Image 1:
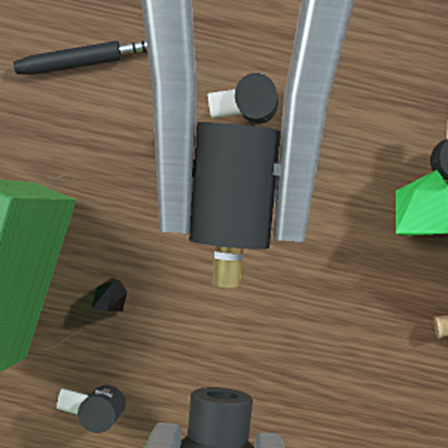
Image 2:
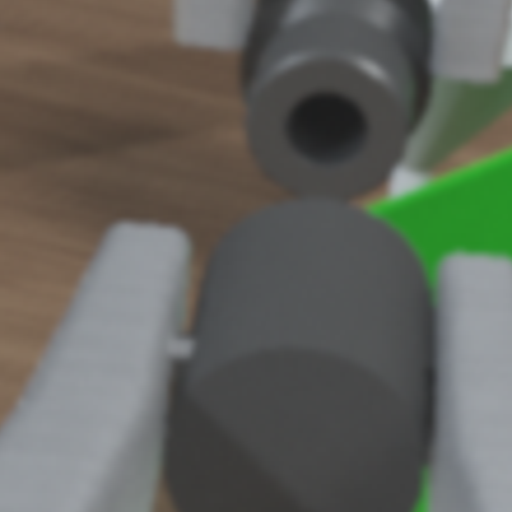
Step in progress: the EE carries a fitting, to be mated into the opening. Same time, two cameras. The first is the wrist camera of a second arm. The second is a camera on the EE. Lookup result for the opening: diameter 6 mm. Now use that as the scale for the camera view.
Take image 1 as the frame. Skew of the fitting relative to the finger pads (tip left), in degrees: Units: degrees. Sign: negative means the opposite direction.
+1
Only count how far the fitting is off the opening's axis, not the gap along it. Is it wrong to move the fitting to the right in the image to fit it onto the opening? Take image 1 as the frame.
No
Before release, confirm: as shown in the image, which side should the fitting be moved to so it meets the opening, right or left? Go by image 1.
Right
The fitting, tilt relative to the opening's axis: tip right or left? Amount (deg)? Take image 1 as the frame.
1 degree right
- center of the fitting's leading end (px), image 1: (226, 285)
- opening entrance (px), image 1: (222, 394)
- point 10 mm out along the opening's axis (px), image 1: (226, 344)
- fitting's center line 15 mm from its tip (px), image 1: (232, 202)
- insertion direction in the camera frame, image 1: [-0.11, 0.95, 0.29]
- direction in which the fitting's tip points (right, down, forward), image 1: [-0.10, 0.95, 0.30]
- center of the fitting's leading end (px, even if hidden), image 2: (323, 253)
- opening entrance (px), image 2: (326, 130)
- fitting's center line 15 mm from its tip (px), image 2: (309, 358)
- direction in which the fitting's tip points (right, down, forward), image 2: [-0.01, -0.43, 0.90]
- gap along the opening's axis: 21 mm
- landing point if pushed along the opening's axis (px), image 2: (343, 130)
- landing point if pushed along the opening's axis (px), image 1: (216, 394)
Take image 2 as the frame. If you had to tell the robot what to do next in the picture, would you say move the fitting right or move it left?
I'd say move it left.
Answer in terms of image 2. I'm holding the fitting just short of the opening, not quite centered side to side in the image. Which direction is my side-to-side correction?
Leftward.
